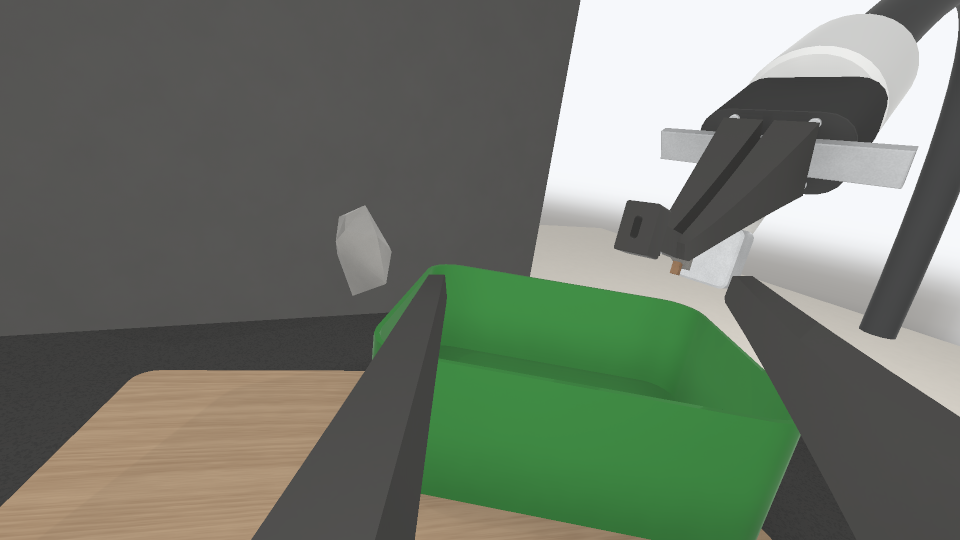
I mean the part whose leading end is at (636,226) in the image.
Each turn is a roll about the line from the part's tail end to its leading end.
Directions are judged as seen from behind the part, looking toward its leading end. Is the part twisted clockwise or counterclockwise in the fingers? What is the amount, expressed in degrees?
4° clockwise
